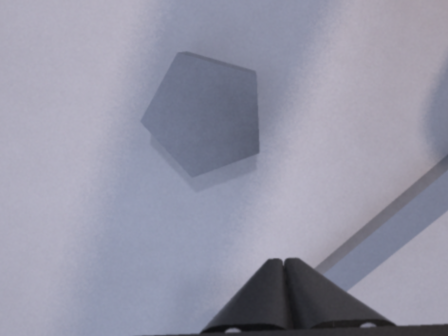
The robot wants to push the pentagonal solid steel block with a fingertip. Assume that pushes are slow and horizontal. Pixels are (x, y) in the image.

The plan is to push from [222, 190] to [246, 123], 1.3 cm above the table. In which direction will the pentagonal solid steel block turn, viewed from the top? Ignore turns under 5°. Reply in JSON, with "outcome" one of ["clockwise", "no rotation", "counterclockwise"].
{"outcome": "counterclockwise"}
